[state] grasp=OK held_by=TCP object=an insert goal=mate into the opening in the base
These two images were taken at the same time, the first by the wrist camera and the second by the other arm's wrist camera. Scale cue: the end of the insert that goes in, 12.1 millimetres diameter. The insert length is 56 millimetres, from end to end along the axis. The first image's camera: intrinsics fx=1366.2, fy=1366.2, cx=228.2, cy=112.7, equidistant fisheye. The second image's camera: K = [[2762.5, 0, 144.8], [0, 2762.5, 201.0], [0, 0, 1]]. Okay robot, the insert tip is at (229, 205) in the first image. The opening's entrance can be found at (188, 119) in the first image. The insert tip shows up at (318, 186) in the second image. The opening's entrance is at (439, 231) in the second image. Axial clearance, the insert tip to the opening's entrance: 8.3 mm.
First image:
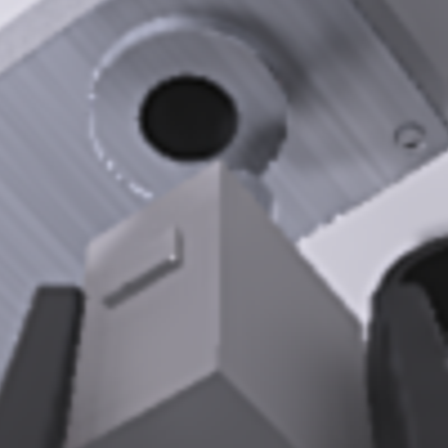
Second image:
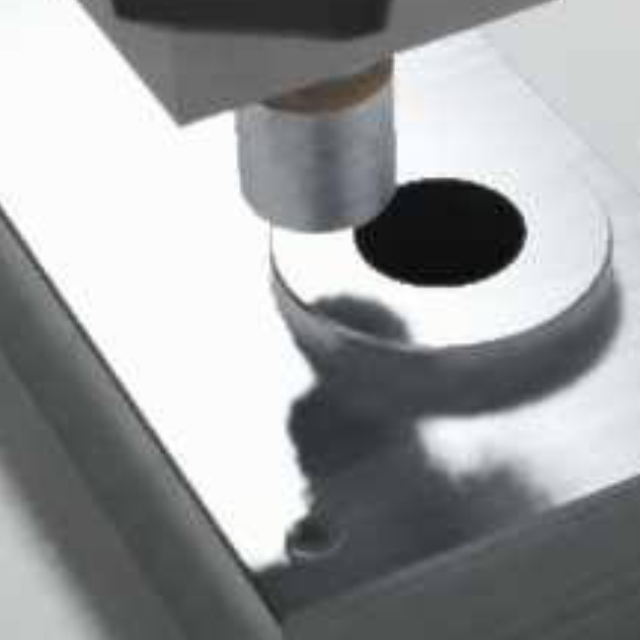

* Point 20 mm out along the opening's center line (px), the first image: (184, 199)
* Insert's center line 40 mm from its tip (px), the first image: (229, 403)
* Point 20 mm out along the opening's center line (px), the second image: (436, 25)
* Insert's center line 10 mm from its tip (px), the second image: (312, 81)
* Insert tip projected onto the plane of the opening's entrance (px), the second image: (322, 269)
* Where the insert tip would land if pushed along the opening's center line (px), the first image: (229, 173)
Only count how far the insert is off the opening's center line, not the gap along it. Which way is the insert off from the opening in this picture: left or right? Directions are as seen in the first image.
right
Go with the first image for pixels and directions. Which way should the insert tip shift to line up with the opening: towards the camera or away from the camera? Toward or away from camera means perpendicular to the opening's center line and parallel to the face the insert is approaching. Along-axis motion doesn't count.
Towards
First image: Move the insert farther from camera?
No
